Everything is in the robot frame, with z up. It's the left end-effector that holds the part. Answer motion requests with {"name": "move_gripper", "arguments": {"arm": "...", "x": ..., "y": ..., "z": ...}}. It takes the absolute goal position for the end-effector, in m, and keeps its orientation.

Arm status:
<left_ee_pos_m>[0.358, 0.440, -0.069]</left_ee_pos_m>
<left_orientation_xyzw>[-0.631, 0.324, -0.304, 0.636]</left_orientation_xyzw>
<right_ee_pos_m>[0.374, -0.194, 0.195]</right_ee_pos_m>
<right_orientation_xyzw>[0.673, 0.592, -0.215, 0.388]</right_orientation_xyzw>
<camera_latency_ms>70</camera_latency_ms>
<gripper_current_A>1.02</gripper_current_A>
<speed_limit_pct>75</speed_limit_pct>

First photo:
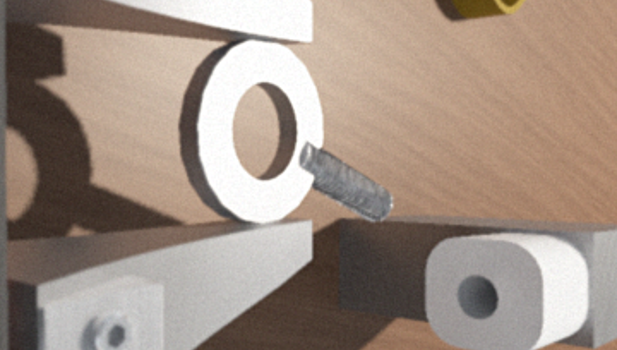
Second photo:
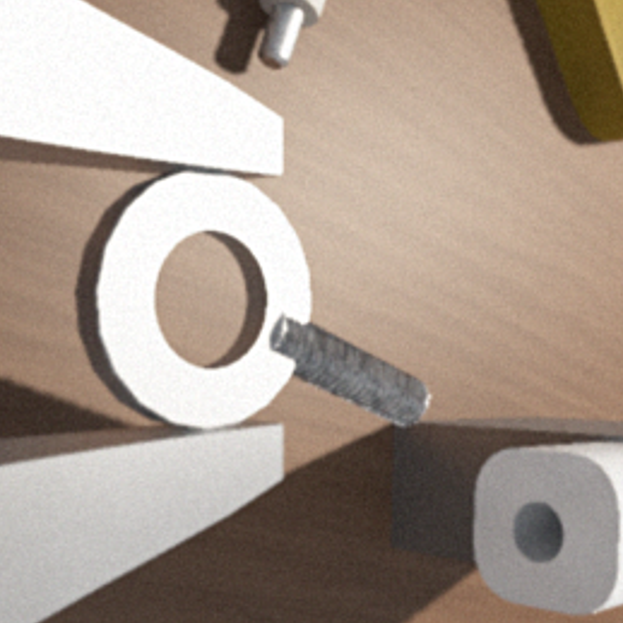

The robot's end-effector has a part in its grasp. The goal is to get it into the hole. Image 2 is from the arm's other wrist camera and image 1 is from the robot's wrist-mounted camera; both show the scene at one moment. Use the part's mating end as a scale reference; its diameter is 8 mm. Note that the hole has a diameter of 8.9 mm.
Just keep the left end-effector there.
{"name": "move_gripper", "arguments": {"arm": "left", "x": 0.358, "y": 0.440, "z": -0.069}}
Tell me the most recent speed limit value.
75%
